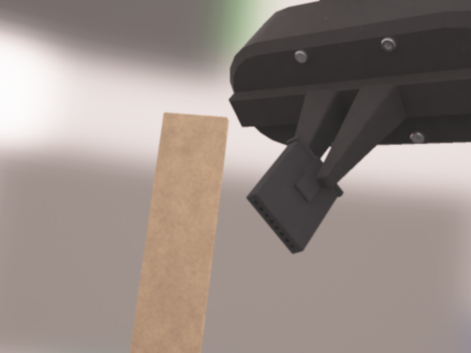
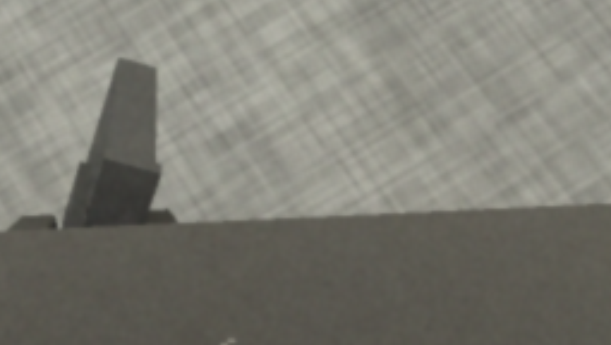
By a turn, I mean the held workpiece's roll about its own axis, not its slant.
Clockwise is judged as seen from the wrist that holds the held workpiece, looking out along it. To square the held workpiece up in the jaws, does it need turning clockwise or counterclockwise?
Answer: counterclockwise

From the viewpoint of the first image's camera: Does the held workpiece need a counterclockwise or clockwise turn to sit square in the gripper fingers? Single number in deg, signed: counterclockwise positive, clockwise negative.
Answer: -20.6

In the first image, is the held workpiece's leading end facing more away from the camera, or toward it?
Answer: toward
